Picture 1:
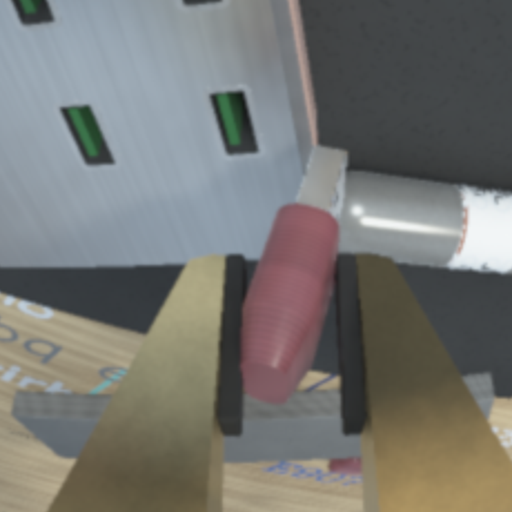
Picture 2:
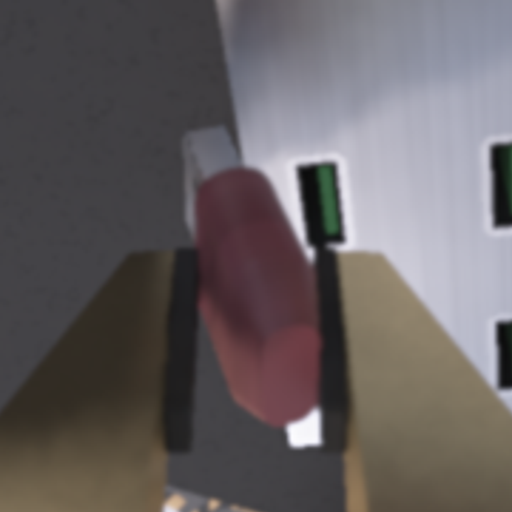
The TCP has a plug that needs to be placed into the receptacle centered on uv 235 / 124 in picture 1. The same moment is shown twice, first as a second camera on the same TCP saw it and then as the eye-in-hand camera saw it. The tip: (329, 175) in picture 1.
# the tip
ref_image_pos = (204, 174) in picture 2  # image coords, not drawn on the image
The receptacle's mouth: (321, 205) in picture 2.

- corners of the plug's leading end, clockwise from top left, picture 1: (314, 143), (347, 149), (343, 203), (312, 197)
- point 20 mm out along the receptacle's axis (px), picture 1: (226, 245)
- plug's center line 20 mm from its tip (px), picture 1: (292, 296)
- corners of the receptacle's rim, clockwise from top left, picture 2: (294, 164), (337, 159), (347, 244), (306, 248)
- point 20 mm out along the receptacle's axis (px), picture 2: (329, 328)
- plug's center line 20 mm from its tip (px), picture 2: (254, 291)
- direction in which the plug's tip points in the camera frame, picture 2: [-0.27, -0.56, 0.79]
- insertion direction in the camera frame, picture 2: [0.00, -0.60, 0.80]
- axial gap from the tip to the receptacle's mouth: 3.4 mm
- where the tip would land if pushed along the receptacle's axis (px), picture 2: (205, 156)
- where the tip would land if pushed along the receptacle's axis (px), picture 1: (328, 157)

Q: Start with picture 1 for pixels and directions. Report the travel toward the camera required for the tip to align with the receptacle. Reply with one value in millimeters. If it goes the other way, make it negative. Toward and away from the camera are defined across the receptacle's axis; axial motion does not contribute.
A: +6.7

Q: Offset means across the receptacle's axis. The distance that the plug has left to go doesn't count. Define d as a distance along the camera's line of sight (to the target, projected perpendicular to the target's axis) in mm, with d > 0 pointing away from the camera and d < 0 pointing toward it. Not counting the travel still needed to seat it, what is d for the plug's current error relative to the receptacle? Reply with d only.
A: 6.7

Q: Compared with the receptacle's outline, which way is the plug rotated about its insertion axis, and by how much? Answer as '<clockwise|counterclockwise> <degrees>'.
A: clockwise 7.4

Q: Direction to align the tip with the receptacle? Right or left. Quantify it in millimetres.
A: 12.9 mm left

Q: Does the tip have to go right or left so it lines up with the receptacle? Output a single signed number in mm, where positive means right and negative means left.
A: -12.9

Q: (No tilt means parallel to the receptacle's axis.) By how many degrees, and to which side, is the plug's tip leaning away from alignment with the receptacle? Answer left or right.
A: 15.2 degrees, right

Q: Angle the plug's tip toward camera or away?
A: away

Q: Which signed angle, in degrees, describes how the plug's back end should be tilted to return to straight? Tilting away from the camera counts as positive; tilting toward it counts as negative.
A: -1.9°
